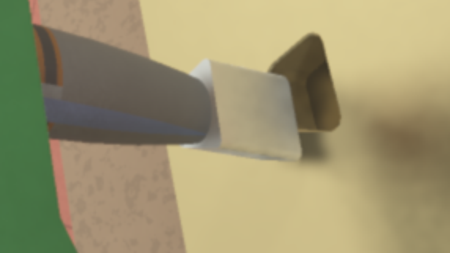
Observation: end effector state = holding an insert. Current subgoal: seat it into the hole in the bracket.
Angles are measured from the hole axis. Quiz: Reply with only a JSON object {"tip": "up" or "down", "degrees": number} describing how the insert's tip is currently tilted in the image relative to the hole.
{"tip": "down", "degrees": 2}
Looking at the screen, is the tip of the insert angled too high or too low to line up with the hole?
Too low
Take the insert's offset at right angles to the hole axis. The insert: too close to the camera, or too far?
Too far
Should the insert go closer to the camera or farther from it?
Closer
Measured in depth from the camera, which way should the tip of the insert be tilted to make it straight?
Away from the camera
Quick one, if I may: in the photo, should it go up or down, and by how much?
Up, 3.5 mm
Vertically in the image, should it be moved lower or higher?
Higher
